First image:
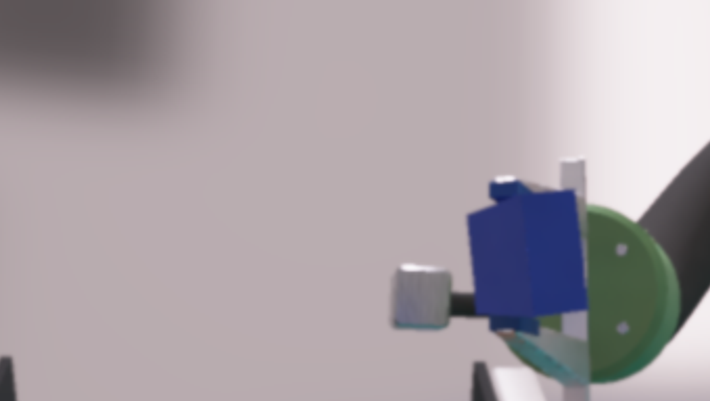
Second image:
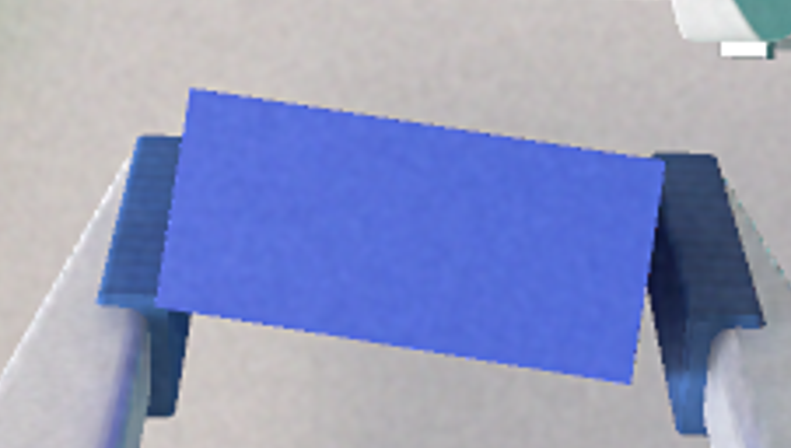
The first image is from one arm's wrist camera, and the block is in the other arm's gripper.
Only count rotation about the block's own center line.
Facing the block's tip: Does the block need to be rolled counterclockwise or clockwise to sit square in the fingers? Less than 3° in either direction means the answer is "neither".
Clockwise
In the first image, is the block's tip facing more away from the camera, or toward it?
Toward
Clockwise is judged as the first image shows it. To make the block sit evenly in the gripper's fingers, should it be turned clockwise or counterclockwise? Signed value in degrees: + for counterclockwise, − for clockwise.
-7
